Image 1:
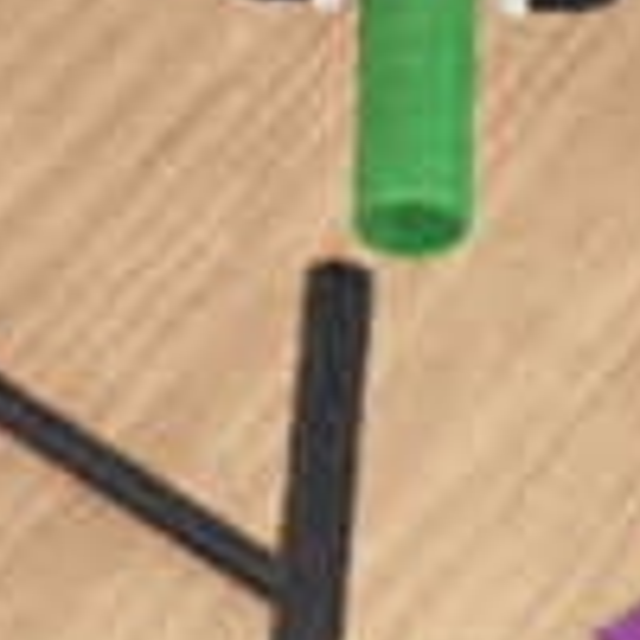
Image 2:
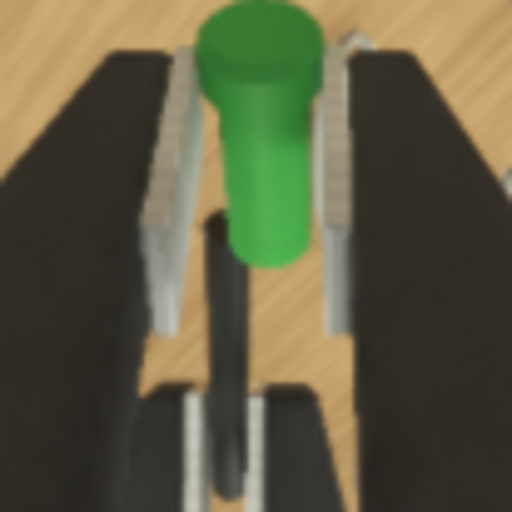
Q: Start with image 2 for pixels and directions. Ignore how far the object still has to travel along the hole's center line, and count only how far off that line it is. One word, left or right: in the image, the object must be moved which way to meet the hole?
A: right
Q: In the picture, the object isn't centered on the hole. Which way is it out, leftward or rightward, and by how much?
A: Leftward, 5 mm
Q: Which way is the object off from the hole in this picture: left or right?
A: left
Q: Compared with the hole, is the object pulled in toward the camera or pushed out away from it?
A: Pushed out
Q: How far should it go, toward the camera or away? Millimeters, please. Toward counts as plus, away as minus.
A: +4 mm
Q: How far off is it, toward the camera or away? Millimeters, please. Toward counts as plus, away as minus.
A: -4 mm
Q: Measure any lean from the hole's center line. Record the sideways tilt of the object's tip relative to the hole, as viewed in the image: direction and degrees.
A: Right, 3°
